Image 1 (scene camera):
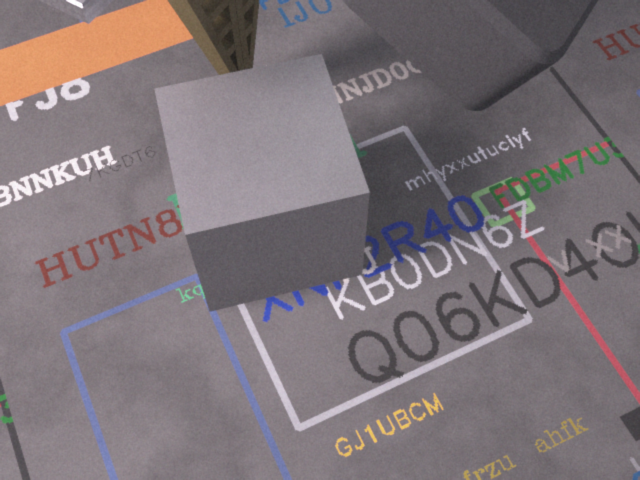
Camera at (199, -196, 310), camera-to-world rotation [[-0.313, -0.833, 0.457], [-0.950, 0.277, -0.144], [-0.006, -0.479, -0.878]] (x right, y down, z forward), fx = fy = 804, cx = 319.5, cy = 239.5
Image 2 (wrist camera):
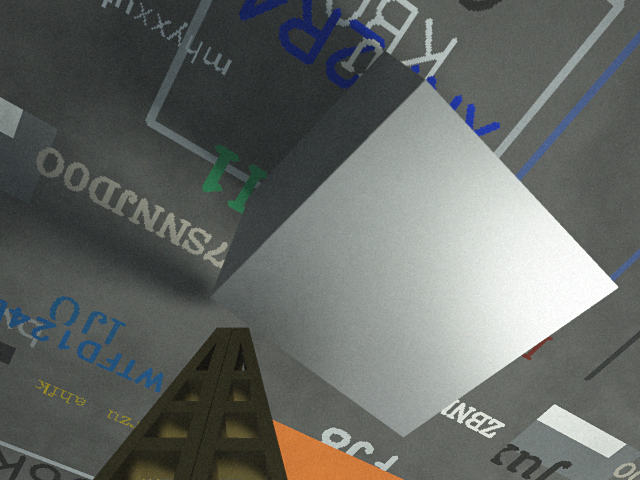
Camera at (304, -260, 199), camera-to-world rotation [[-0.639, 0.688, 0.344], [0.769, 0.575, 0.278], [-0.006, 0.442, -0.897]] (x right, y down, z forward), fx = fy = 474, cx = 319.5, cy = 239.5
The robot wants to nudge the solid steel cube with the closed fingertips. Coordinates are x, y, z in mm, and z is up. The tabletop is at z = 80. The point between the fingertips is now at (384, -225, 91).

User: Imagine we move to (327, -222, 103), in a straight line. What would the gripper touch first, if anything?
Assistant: The solid steel cube

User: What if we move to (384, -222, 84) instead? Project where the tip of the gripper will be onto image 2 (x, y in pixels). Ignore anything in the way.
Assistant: (246, 328)

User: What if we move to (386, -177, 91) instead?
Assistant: (359, 421)
